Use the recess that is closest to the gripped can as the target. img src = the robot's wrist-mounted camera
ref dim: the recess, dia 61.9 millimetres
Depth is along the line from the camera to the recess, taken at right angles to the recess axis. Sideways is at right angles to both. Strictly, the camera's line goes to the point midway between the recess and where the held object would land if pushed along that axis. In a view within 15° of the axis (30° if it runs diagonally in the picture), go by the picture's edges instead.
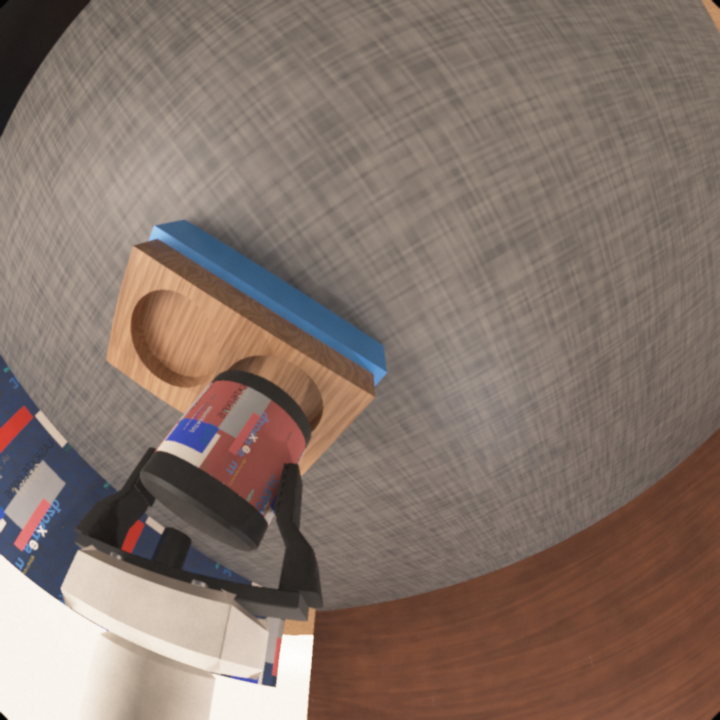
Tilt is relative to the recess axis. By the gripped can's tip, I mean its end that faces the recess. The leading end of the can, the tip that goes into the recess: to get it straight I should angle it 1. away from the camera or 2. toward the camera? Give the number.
1
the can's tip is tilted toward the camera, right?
yes
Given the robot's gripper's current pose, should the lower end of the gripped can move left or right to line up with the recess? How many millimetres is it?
3 mm right
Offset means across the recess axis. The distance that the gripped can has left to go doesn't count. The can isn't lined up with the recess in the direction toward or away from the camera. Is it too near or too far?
Too near
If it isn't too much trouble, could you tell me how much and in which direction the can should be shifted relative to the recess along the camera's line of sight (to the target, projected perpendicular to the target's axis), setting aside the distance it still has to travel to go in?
6 mm away from the camera
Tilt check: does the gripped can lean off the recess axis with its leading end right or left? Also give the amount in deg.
9° right
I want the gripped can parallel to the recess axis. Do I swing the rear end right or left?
Right
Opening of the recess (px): [270, 403]
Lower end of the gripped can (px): [260, 412]
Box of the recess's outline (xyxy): [220, 355, 323, 442]
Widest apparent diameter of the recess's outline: 106 px
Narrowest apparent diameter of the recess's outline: 82 px
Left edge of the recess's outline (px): [221, 381]
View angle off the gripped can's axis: 59°
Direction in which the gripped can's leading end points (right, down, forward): [0.28, -0.61, 0.75]
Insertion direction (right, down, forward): [0.01, -0.48, 0.88]
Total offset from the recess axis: 7 mm
